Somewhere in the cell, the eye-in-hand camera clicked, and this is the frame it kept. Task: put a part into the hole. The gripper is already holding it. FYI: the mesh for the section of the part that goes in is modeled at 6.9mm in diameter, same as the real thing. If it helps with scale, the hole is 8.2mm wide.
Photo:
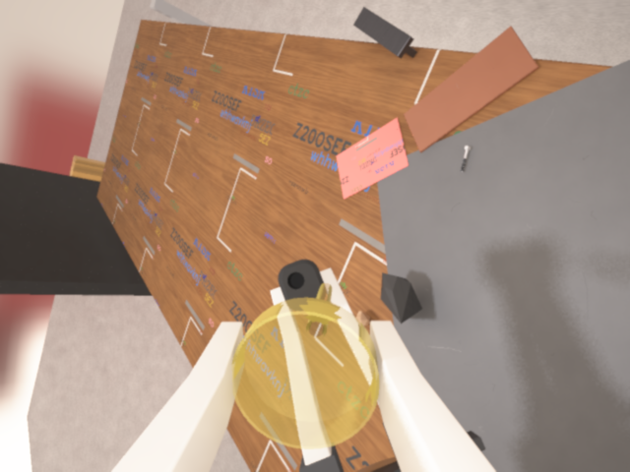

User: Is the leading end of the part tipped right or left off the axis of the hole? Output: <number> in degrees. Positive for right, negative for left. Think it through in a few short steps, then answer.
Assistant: Leading end at (326, 289)
50 mm back along its center line: (314, 337)
If it were straight, that would be at (332, 293)
The difference has a component of 17.7 px left
At about 3.16 px/mm, that's 17.7 / 3.16 = 5.6 mm
Its back end leans asin(5.6 / 50) = 6° that way, so its leading end points right
=> 6

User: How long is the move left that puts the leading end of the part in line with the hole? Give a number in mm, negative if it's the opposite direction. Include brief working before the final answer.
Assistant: Leading end at (326, 289), hole at (295, 280)
Gap along the axis ≈ 11.1 mm
Pushed straight in, it lands at (325, 288)
Its miss has a component of 29.3 px right
Scale that way ≈ 2.12 px/mm
Offset = 29.3 / 2.12 = 13.8 mm
=> 13.8

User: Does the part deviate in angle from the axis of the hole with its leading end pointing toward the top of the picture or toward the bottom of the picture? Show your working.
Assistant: Leading end at (326, 289)
50 mm back along its center line: (314, 337)
If it were straight, that would be at (332, 293)
The difference has a component of 45.1 px toward the bottom of the picture
At about 3.21 px/mm, that's 45.1 / 3.21 = 14.0 mm
Its back end leans asin(14.0 / 50) = 16° that way, so its leading end points toward the top of the picture
=> up

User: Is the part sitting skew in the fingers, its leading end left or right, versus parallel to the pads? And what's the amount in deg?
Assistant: right, 6°

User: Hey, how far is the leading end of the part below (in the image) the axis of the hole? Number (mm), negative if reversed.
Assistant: 3.6

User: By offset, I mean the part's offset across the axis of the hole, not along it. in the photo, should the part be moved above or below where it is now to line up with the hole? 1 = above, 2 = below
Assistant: 1
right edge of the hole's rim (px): (304, 280)
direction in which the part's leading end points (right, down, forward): [0.10, -0.17, 0.98]
